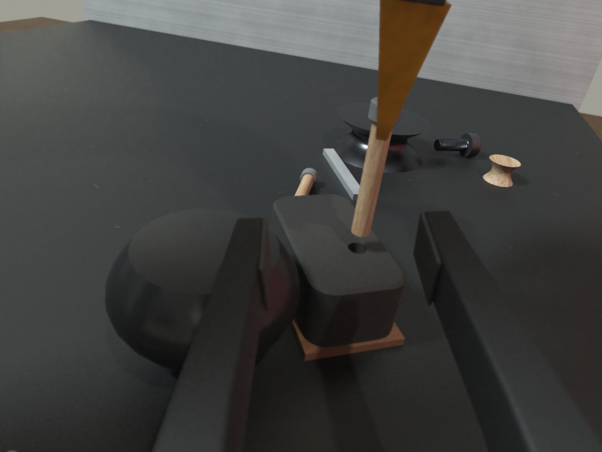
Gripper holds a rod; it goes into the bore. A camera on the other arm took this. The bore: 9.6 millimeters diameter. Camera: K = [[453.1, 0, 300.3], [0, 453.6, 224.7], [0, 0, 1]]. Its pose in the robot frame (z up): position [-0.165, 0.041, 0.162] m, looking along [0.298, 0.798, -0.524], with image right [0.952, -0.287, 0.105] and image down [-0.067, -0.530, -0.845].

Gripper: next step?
It's lined up and straight, so push it straight in.
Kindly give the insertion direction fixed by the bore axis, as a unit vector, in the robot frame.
[0.00, 0.00, -1.00]
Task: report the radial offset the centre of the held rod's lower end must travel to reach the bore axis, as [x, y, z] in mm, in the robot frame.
[0.1, -0.1, 0.0]
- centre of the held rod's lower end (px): (360, 231)
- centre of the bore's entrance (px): (357, 248)
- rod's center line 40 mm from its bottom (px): (376, 155)
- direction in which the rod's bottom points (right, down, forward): [-0.10, 0.84, 0.53]
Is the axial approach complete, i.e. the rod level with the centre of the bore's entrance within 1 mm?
no
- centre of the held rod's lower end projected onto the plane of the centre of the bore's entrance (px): (357, 248)
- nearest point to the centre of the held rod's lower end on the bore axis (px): (360, 231)
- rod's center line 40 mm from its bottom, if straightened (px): (376, 155)
